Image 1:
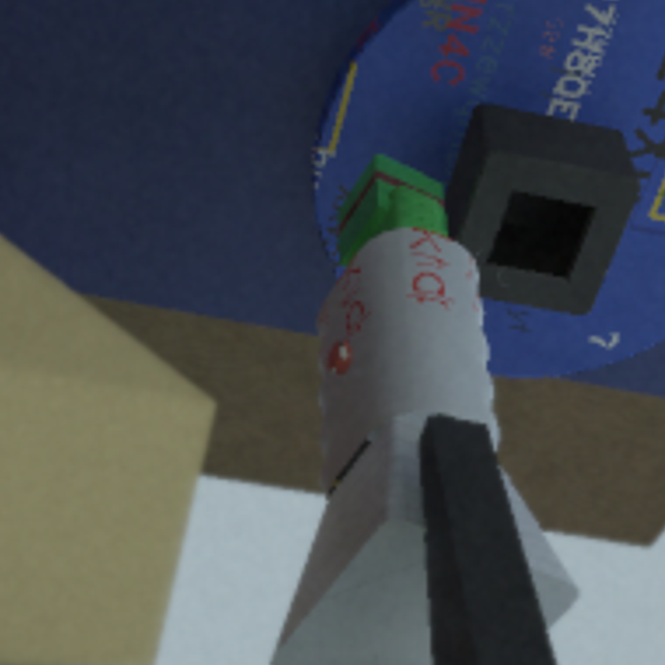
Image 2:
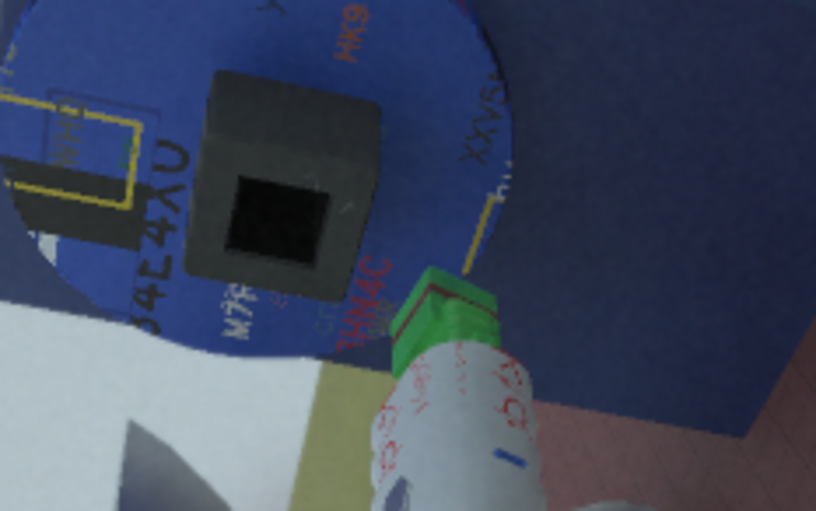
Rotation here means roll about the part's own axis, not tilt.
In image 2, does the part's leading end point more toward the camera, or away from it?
away

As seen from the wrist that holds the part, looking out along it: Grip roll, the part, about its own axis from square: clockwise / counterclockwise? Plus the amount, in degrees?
15° clockwise
